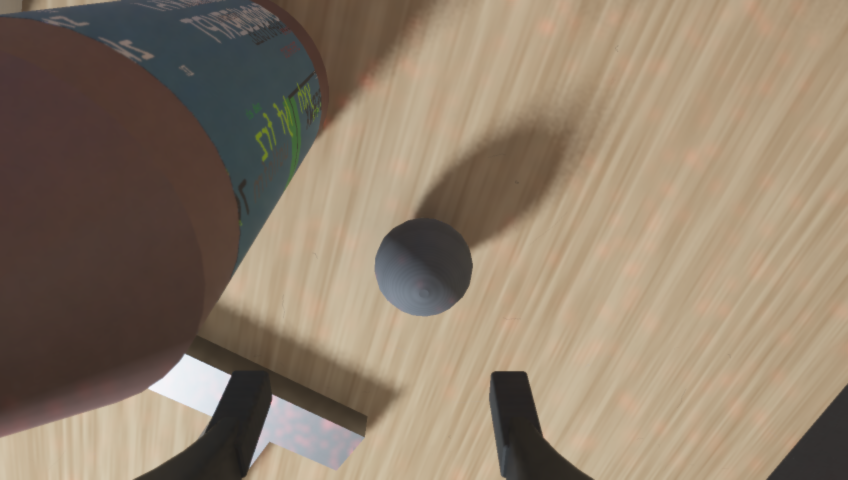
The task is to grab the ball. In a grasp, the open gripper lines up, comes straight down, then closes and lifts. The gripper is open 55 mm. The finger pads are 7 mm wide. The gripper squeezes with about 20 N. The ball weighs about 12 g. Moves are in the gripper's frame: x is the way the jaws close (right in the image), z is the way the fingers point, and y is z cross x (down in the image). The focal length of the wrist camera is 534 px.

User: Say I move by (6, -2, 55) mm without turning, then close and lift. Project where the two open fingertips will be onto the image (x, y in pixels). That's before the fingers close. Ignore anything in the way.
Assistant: (328, 269) and (489, 269)

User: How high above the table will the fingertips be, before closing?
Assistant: 18 mm

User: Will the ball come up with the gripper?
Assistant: Yes.

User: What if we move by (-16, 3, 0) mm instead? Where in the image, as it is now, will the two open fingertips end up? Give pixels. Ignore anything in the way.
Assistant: (210, 393) and (427, 393)

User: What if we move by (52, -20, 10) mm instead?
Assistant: (478, 298) and (696, 298)

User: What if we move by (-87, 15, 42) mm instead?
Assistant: (47, 331) and (212, 332)

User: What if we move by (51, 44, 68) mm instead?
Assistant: (454, 350) and (590, 350)
